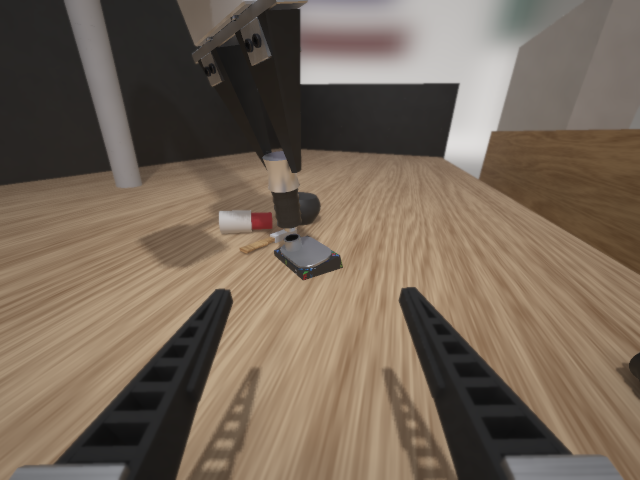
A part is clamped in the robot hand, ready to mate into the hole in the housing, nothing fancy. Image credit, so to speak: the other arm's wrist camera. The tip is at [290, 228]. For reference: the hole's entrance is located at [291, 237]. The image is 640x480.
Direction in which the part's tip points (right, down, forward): [0.07, 0.83, 0.55]
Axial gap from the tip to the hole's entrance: 10.8 mm
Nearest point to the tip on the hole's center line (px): [289, 226]
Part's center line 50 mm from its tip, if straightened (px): [278, 171]
